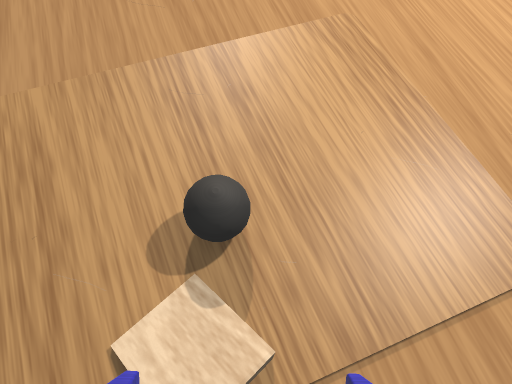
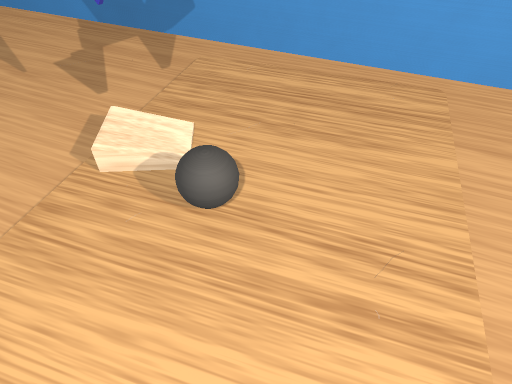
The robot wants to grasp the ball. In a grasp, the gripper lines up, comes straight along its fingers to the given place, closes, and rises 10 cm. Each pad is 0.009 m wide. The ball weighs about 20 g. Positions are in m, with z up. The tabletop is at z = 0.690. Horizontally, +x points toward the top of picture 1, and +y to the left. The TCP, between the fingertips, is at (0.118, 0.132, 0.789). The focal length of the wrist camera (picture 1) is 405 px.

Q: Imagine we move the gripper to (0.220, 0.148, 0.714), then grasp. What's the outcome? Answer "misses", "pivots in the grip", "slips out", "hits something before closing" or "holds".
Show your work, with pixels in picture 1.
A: Open fingertips: (164, 205) and (269, 207)
Their height above the table: 0.024 m
Way in: clear.
The fingers overlap it by 0.016 m from their tips.
Width at the pads: 0.038 m
Once gripped, the pads press on it about 15° from head-on.
Weight: about 20 g
Center of mass: (217, 208)
The pads can hold that.
Answer: holds

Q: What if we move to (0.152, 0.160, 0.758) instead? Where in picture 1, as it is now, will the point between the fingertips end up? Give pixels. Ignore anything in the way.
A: (176, 298)

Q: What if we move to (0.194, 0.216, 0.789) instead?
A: (29, 167)
